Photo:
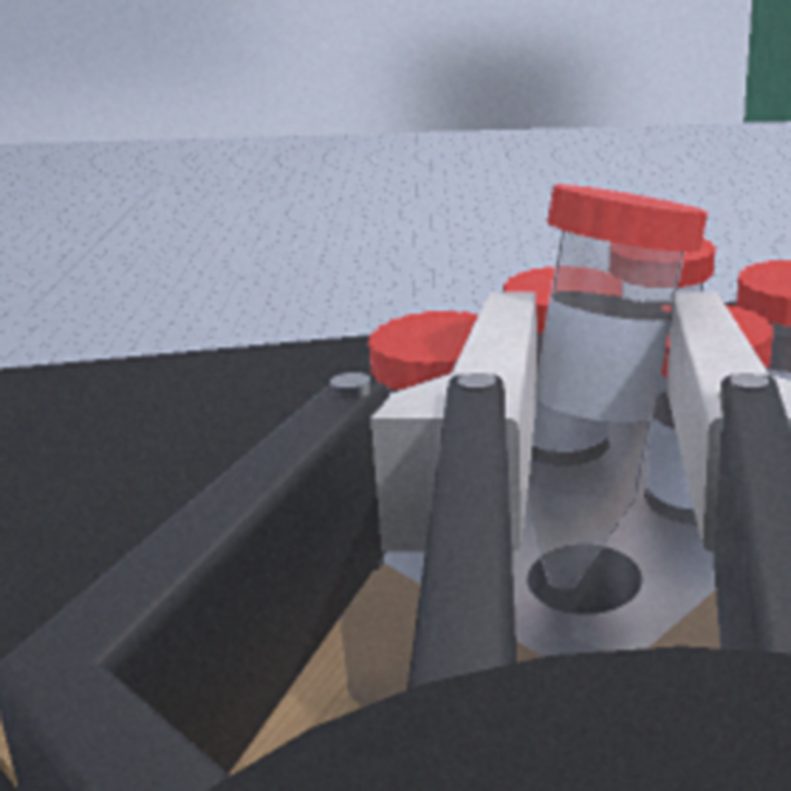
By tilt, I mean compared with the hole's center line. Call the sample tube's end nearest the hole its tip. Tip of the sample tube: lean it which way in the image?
Right
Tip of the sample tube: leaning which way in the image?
Left
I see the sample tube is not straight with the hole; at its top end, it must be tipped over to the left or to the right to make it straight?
It must be tipped to the left.
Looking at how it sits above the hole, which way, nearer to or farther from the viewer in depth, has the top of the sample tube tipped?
Away from the viewer
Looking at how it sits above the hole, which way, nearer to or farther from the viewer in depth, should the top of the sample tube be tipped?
Toward the viewer
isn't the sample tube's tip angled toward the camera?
yes
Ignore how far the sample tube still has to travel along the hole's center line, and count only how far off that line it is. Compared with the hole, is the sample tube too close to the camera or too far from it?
Too close
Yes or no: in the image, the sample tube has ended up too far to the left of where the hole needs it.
Yes
